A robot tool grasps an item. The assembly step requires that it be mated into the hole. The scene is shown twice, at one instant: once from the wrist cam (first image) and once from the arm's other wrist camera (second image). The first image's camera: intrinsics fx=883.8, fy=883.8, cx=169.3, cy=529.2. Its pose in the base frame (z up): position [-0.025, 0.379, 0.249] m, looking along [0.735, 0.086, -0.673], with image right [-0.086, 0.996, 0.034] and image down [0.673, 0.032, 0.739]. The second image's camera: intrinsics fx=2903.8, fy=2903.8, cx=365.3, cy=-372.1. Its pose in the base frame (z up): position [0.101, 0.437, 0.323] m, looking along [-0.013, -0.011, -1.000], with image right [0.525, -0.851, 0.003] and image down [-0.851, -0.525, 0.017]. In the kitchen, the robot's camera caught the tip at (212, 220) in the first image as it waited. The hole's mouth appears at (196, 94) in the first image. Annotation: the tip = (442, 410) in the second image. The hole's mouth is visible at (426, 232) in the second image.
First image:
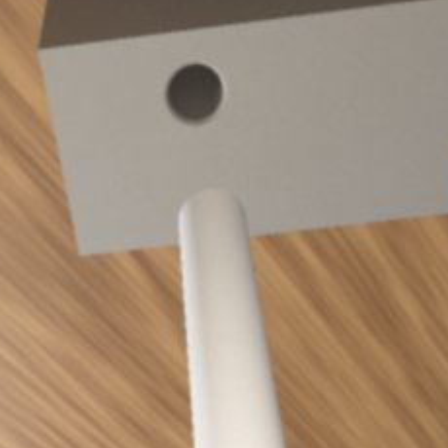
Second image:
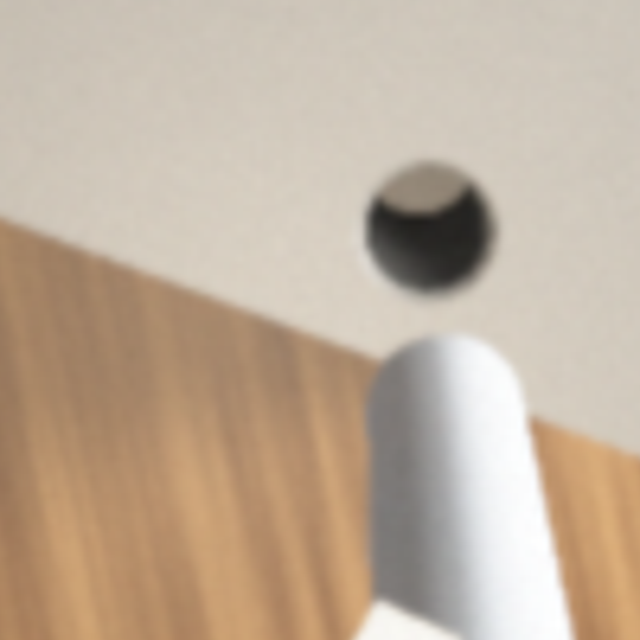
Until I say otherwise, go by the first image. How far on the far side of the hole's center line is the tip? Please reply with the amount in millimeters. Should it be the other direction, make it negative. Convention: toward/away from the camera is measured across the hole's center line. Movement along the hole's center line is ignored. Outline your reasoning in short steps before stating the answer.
The first image: tip at (212, 220), hole at (196, 94)
The second image: tip at (442, 410), hole at (426, 232)
Let g be the gap along the axis, d the offset away from the first image's camera, and s the offset to the right in the first image
s ≈ -0.1 mm
In the first image it looks 20.0 mm out along the axis: 0.37 g + 0.93 d = 20.0
In the second image it looks 13.2 mm out along the axis: 0.22 g - 0.89 d - 0.39 s = 13.2
Solving: g = 56.3 mm, d = -0.9 mm
Final answer: -0.9
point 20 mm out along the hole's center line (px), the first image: (201, 134)
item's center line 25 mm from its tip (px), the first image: (222, 301)
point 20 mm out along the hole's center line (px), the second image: (432, 283)
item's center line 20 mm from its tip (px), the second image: (452, 495)
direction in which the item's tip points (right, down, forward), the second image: [-0.01, -0.02, 1.00]
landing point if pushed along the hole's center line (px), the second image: (425, 241)
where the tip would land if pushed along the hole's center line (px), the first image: (194, 90)
